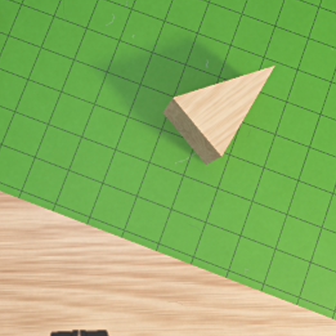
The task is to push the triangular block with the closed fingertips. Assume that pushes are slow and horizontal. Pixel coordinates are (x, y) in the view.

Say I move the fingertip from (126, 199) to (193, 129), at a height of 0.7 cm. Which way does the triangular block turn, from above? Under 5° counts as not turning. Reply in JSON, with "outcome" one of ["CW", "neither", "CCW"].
{"outcome": "neither"}
